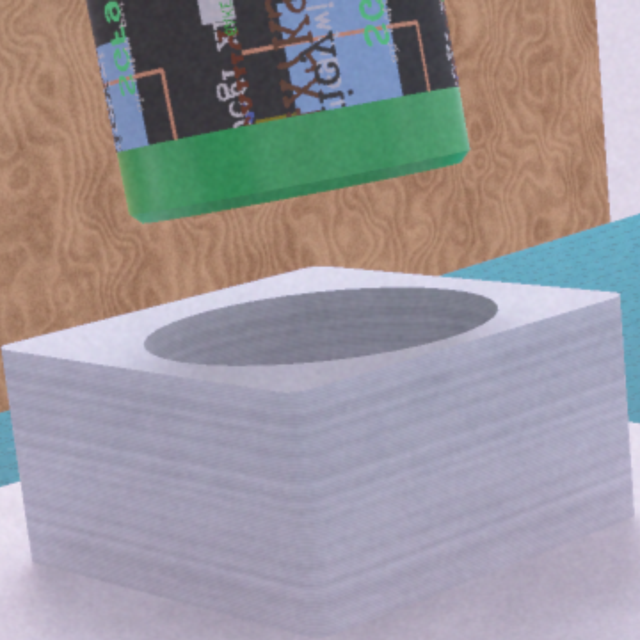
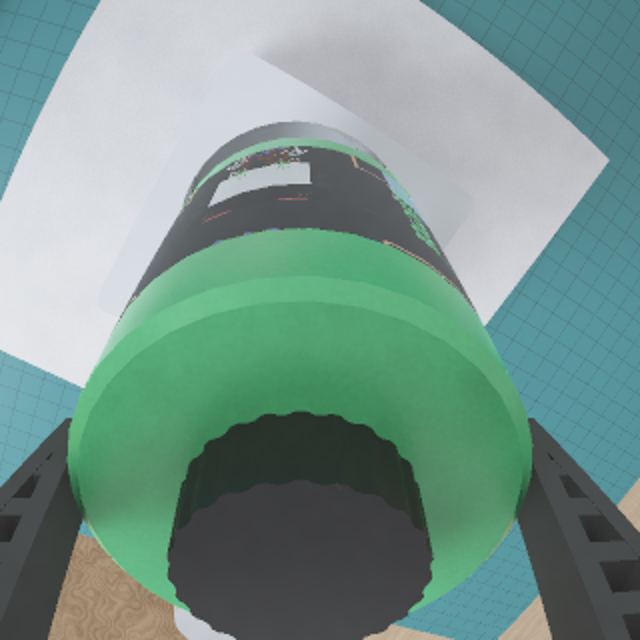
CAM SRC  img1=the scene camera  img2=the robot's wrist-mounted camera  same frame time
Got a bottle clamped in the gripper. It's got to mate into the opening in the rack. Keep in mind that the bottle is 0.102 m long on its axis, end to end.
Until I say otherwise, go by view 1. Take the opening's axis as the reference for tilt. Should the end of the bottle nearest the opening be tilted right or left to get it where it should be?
left

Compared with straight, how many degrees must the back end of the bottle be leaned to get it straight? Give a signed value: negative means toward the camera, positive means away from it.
-7°

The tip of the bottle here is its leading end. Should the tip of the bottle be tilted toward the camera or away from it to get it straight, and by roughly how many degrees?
Away from the camera, 7°

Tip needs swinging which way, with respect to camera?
Away from the camera.

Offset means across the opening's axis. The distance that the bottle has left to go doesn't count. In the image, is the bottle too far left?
Yes
